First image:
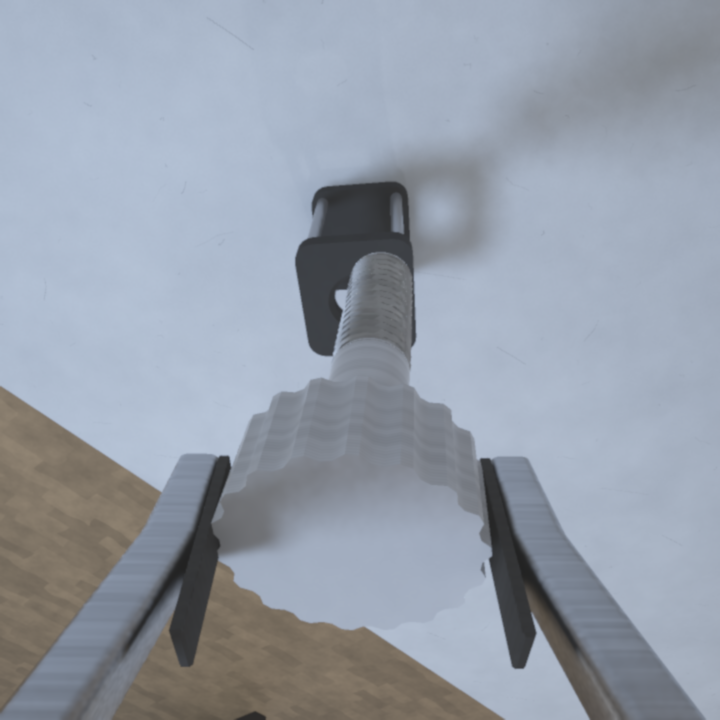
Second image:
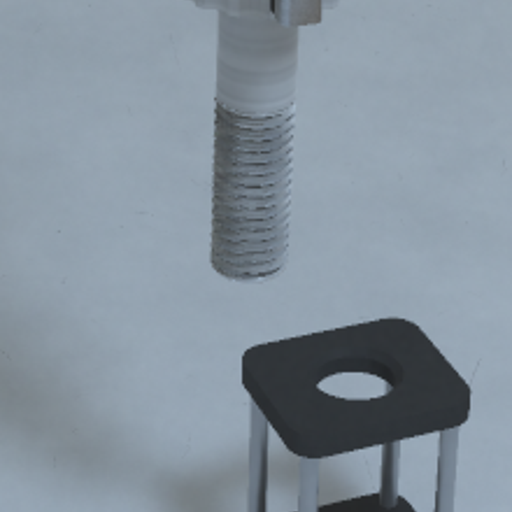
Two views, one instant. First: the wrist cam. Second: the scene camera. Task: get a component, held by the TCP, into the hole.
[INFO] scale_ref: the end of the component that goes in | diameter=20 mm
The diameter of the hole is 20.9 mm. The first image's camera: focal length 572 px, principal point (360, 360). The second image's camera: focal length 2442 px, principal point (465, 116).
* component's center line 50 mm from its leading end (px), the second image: (256, 89)
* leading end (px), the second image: (248, 263)
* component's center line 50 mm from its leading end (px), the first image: (370, 375)
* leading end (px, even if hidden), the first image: (381, 279)
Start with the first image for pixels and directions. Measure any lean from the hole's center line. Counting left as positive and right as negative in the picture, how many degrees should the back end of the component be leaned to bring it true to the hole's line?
-2.6°
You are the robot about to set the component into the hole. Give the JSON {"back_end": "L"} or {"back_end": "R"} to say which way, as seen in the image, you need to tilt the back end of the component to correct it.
{"back_end": "R"}
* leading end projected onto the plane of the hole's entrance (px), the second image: (246, 372)
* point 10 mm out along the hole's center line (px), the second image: (357, 339)
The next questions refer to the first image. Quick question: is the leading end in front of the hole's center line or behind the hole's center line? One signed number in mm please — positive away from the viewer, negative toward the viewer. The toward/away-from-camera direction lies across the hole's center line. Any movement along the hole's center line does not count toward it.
-27
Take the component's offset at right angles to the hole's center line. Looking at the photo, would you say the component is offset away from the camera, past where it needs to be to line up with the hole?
No
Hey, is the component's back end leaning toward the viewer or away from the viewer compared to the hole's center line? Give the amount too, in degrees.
away, 0.2°
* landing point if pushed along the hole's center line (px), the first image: (382, 237)
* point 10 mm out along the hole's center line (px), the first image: (359, 315)
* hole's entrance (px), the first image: (360, 302)
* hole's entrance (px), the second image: (355, 372)
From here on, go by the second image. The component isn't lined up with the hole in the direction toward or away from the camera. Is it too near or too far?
Too near
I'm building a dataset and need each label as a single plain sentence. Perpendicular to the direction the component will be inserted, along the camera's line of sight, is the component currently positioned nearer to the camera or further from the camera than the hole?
It is positioned nearer to the camera.
